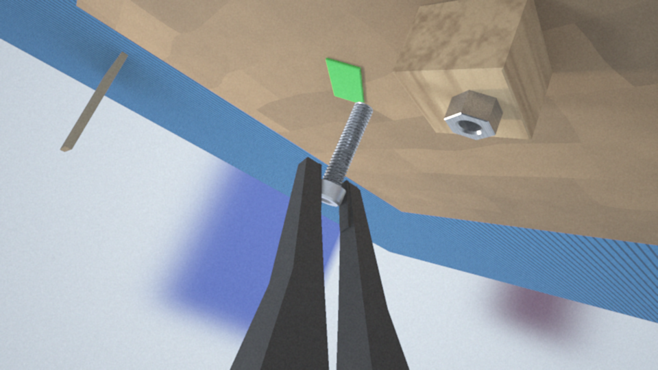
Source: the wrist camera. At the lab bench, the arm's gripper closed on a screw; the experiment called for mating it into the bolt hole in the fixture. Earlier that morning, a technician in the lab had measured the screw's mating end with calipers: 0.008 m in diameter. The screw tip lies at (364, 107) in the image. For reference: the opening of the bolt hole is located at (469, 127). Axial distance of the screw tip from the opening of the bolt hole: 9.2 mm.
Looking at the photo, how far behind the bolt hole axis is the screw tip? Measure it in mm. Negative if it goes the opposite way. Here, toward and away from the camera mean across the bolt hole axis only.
-5

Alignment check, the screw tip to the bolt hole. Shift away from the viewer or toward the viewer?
away

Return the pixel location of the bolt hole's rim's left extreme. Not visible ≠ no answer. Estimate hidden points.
(457, 123)

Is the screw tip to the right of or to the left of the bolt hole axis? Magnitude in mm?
left, 41 mm

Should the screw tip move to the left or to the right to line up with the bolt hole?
right

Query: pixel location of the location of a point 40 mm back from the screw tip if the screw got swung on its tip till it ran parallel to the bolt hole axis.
(324, 199)

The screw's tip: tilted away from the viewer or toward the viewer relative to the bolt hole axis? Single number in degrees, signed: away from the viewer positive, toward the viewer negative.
0

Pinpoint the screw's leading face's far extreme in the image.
(363, 111)

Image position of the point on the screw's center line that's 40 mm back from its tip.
(324, 199)

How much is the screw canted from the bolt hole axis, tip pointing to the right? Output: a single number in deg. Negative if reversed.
0
